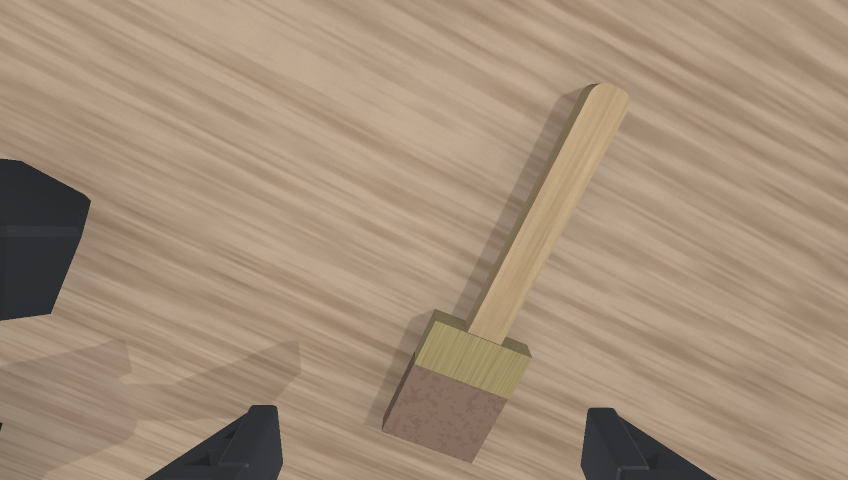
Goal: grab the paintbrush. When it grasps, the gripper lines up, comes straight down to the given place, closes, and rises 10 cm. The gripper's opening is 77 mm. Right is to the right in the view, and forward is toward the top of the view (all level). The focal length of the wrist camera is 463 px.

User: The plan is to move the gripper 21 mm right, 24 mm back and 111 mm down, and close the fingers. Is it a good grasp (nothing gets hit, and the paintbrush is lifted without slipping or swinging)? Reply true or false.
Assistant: true
